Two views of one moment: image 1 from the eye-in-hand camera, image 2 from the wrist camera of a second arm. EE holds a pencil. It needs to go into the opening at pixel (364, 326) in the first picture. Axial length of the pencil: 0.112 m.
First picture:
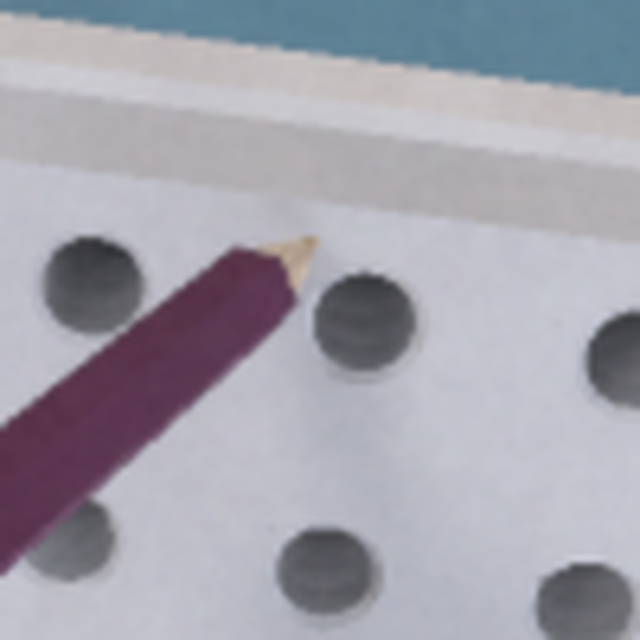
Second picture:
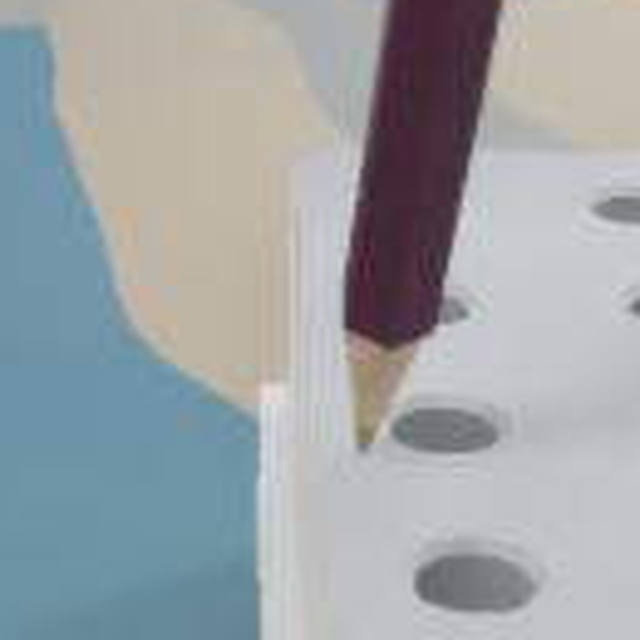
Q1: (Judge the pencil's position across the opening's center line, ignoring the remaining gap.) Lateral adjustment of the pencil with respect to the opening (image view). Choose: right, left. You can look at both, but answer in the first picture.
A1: Right
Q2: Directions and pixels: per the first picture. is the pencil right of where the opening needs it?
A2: no
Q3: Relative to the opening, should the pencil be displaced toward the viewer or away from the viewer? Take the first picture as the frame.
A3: Away from the viewer
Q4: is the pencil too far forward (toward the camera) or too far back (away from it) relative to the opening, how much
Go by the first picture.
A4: too far forward, 8.0 mm
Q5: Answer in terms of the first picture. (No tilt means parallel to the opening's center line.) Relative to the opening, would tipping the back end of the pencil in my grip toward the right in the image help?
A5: Yes
